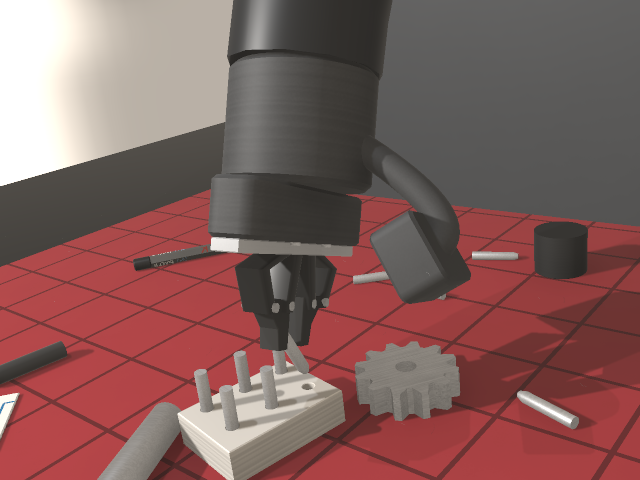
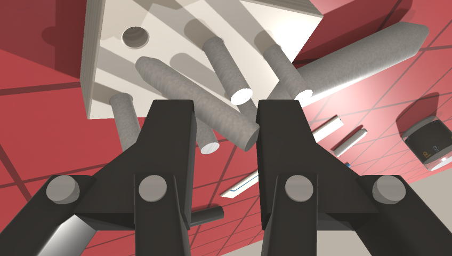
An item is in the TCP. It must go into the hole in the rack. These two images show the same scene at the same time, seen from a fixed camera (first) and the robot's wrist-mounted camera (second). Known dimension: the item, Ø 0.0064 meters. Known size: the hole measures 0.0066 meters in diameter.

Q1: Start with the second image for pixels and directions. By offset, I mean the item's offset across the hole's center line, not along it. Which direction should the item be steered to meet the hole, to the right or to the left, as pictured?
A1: It should be steered to the right.

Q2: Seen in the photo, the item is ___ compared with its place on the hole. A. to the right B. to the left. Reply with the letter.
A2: B

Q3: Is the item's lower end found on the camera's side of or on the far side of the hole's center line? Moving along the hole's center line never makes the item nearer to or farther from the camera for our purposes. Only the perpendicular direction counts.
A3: Far side

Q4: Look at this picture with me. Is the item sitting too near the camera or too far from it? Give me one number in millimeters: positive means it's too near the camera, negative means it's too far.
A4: -0.9 mm

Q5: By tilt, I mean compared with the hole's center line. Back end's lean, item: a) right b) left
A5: a

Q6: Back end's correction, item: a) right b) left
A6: b

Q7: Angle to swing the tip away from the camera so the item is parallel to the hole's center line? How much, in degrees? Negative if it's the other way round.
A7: 2.2

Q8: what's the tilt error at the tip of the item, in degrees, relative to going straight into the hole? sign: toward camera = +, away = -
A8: +2.2°
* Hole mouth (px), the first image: (308, 386)
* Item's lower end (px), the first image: (305, 370)
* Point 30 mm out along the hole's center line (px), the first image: (301, 334)
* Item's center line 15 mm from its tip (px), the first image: (295, 355)
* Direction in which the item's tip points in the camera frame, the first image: [0.32, 0.65, 0.69]
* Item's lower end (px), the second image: (141, 63)
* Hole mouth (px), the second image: (135, 38)
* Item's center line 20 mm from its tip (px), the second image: (201, 104)
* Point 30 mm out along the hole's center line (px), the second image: (167, 126)
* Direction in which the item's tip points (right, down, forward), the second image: [-0.78, -0.54, 0.33]
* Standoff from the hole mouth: 0.0086 m
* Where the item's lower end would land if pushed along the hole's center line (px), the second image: (133, 41)
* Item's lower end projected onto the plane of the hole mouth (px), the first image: (307, 385)

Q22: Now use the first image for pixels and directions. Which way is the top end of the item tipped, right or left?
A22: It's tipped left.

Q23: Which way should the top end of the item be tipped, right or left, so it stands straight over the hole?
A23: It should be tipped right.
